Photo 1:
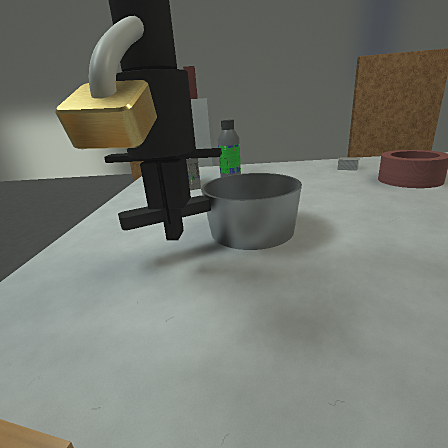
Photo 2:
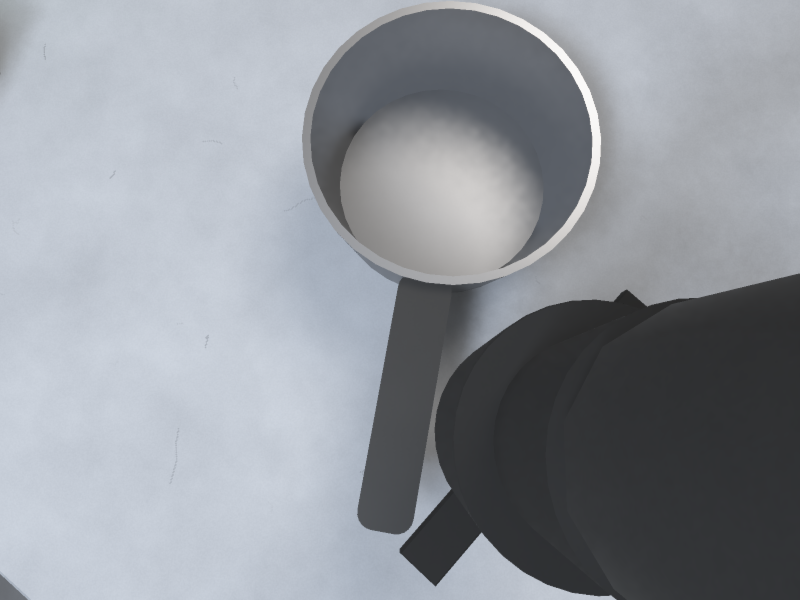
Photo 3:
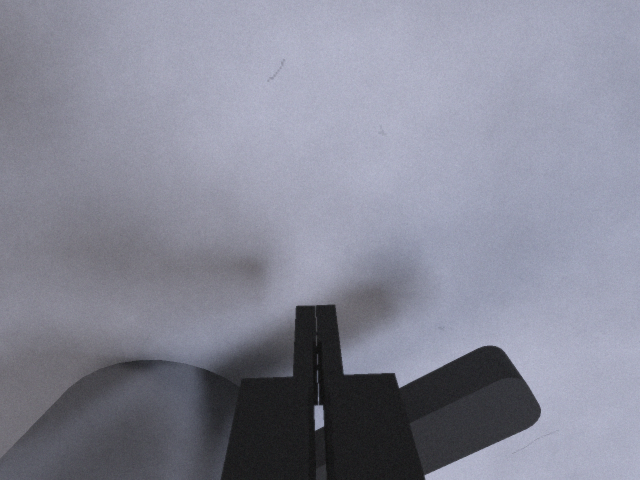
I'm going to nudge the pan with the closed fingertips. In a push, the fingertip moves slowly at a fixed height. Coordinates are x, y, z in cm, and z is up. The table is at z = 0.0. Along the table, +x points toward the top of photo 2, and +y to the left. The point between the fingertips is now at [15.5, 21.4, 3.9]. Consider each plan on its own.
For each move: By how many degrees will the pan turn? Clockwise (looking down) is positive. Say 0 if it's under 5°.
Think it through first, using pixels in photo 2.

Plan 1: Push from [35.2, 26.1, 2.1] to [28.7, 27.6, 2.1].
Center of mass: [442, 182]
Path: [385, 20] to [353, 145]
Looking along the push, its line passes 4.6 cm right of the center of mass.
Pushing on the right turns it counterclockwise.
Answer: -36

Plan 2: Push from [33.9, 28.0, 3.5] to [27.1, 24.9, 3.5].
Center of mass: [442, 182]
Path: [344, 29] to [409, 166]
Looking along the push, its line passes 1.3 cm right of the center of mass.
Pushing on the right turns it counterclockwise.
Answer: -15
